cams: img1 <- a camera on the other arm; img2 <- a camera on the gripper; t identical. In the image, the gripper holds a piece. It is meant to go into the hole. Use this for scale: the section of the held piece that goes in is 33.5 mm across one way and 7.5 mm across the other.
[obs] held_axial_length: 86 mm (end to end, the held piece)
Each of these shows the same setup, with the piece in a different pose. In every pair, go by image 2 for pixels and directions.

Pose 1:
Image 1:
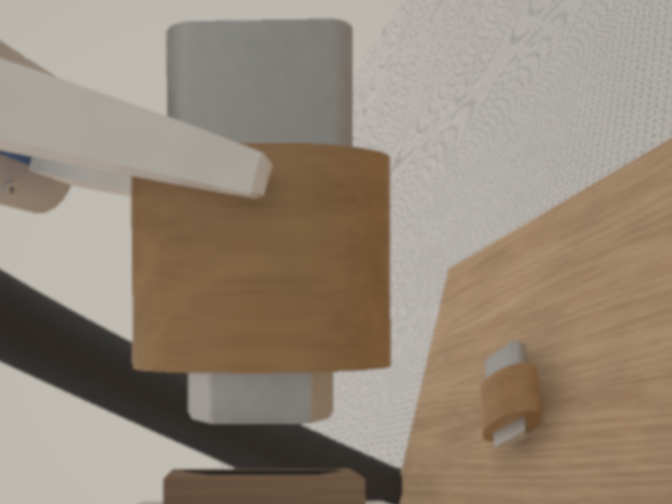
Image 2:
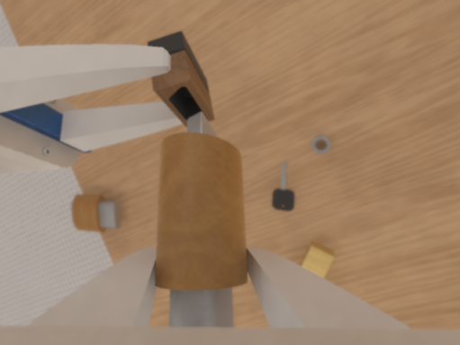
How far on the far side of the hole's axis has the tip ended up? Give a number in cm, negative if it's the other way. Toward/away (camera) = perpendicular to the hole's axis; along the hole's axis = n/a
-0.09
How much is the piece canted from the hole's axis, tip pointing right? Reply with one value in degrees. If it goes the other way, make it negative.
+9
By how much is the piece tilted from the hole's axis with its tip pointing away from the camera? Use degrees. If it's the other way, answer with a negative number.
-1
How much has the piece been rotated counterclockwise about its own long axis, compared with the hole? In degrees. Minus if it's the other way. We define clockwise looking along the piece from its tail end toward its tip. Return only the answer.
-1
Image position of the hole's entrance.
[187, 107]
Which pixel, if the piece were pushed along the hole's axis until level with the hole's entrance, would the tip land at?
[198, 104]
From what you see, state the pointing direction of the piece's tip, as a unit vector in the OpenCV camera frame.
[0.01, -0.95, 0.33]

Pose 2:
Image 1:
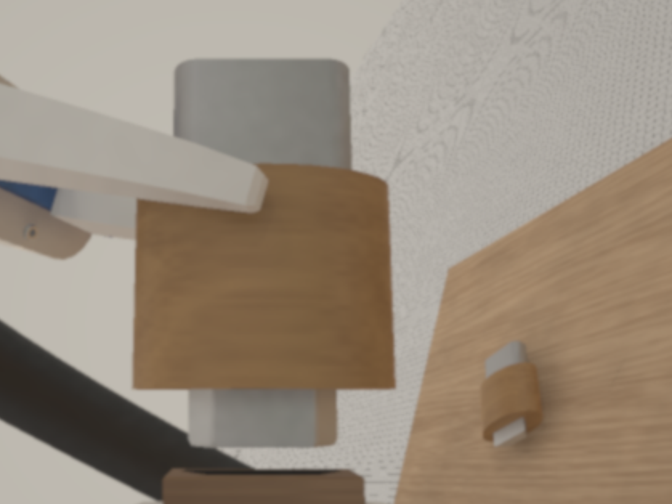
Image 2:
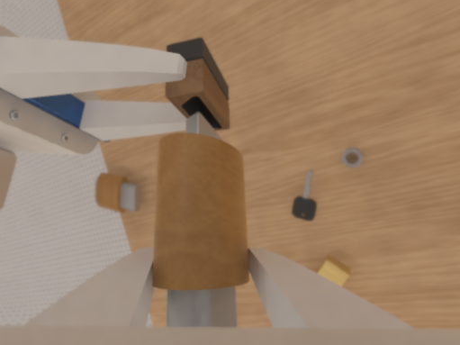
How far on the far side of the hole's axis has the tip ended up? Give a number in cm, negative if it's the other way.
+0.02
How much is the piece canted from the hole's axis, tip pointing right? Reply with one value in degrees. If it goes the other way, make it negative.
0
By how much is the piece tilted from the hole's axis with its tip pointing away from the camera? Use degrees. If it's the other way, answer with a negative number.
0
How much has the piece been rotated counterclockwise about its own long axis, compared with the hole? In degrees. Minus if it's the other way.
0
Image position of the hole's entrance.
[201, 115]
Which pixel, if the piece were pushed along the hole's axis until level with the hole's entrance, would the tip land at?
[203, 115]
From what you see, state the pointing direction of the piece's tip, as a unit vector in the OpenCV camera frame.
[0.01, -0.95, 0.33]

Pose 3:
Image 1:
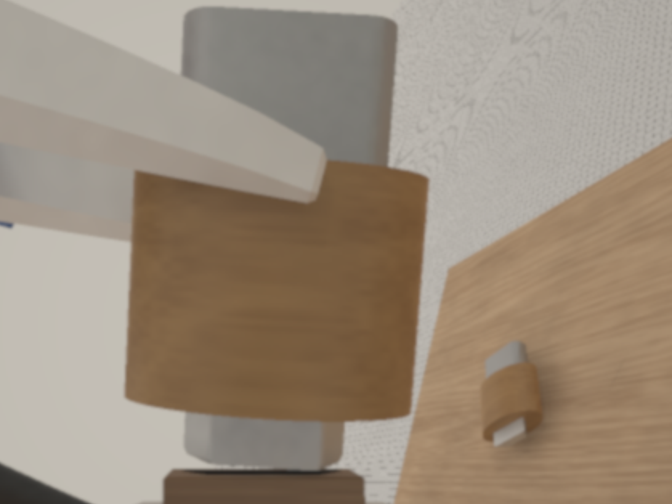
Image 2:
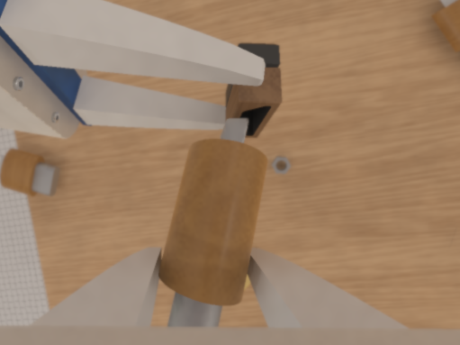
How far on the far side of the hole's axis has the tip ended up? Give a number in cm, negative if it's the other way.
-0.11
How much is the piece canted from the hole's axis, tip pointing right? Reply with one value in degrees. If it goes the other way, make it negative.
+12
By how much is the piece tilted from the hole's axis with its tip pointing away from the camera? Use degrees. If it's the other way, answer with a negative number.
-1
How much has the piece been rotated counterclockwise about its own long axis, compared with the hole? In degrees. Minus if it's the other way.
0
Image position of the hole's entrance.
[249, 122]
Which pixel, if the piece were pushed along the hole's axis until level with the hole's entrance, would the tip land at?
[232, 121]
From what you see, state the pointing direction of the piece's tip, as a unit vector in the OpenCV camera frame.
[0.24, -0.94, 0.23]

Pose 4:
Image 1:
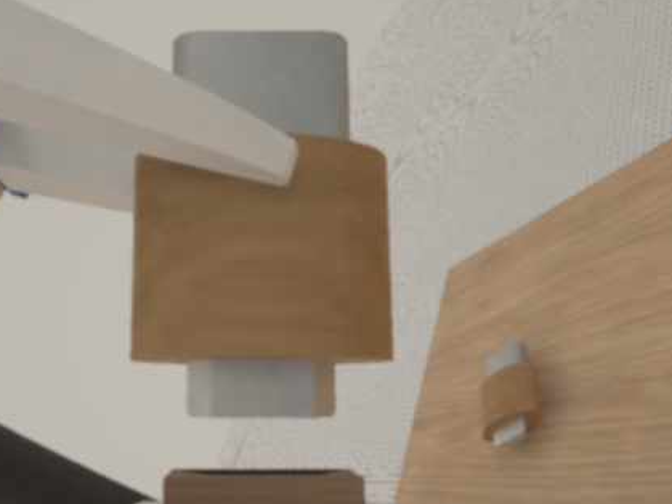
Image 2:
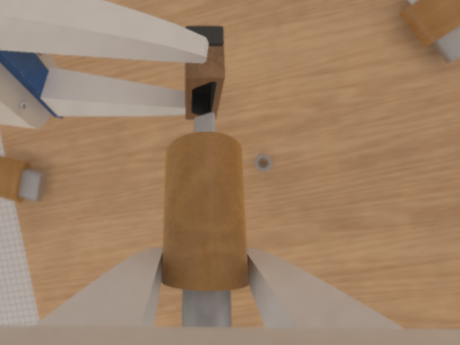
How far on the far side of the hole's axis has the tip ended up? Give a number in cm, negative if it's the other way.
0.00
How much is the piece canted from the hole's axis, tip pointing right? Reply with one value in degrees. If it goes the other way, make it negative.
0
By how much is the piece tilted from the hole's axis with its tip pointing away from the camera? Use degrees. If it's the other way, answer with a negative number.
0
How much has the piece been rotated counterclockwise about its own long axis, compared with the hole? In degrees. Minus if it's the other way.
0
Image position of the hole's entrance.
[202, 101]
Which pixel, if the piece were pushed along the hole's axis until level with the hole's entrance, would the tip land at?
[202, 101]
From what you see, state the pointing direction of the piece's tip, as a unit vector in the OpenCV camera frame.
[0.01, -0.95, 0.33]

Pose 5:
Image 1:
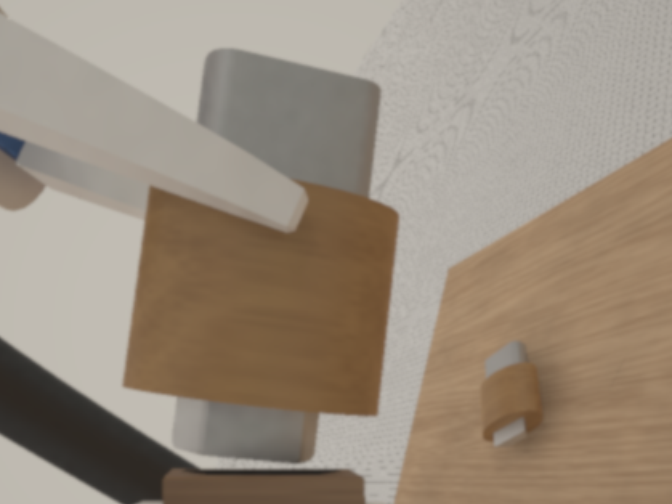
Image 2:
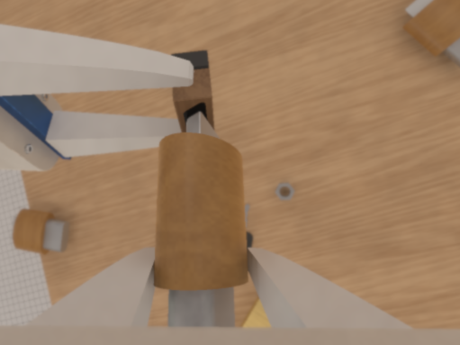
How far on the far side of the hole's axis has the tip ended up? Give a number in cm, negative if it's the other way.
-0.32
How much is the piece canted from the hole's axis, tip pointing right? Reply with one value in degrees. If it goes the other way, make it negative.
+4
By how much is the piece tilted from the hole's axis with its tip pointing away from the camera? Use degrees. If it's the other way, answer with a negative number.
-7
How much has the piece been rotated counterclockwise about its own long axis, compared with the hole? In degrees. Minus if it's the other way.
+12
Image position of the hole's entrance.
[196, 125]
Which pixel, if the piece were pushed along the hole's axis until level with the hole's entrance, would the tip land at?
[202, 121]
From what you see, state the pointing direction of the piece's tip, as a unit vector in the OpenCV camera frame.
[0.01, -0.95, 0.33]
